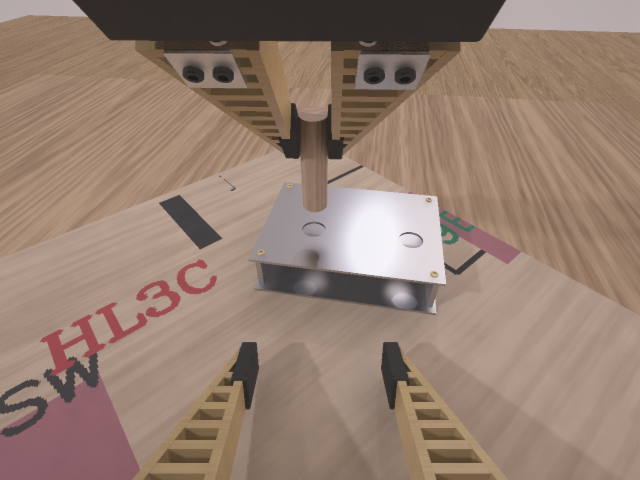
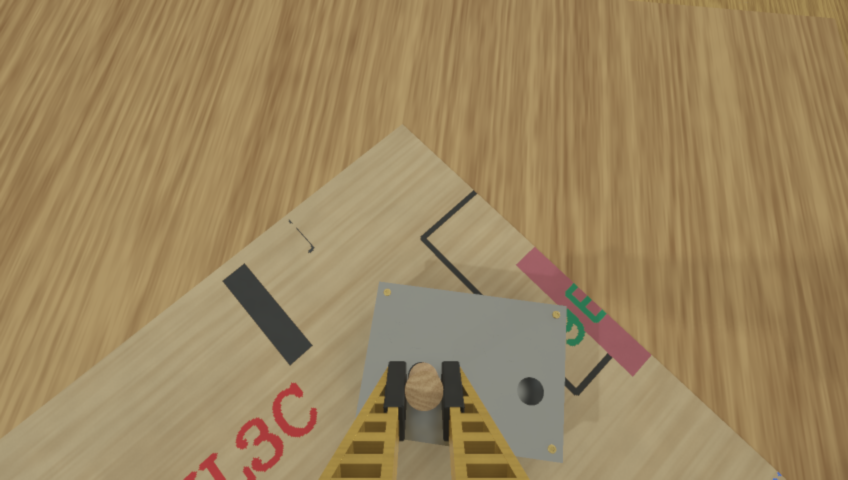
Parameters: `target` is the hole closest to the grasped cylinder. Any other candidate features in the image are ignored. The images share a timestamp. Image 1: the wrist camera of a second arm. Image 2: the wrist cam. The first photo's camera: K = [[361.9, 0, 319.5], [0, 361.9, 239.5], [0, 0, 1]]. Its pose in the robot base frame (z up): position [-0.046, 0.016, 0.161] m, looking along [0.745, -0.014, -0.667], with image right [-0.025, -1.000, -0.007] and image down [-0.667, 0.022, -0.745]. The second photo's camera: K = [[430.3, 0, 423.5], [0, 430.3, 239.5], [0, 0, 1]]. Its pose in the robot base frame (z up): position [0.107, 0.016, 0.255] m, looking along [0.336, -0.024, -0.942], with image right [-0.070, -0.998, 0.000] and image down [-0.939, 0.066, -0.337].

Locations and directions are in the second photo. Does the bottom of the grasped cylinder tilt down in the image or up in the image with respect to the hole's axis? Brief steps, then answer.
Bottom at (423, 377)
50 mm back along its center line: (424, 389)
If it were straight, that would be at (423, 372)
The difference has a component of 17.3 px down in the image
At about 2.95 px/mm, that's 17.3 / 2.95 = 5.9 mm
Its tail end leans asin(5.9 / 50) = 7° that way, so its bottom points up in the image
Answer: Up
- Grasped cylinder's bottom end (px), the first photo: (315, 203)
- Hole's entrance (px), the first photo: (313, 229)
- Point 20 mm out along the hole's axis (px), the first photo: (313, 201)
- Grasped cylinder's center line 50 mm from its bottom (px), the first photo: (313, 120)
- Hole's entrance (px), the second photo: (421, 375)
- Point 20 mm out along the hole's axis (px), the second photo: (421, 374)
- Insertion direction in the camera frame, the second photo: [0.00, 0.34, 0.94]
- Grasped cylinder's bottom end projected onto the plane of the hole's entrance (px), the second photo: (423, 378)
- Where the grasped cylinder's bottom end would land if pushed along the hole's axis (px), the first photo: (315, 230)
